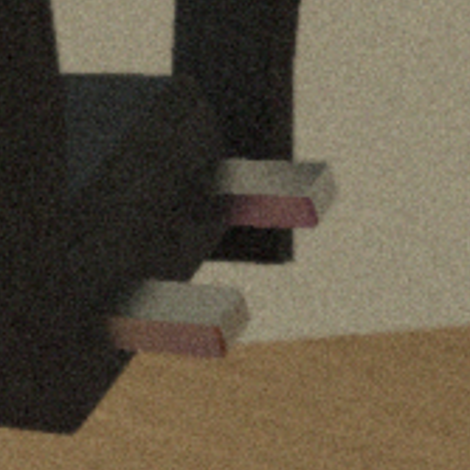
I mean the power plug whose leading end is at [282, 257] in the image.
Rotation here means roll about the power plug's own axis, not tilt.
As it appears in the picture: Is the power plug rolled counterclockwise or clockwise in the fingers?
Counterclockwise
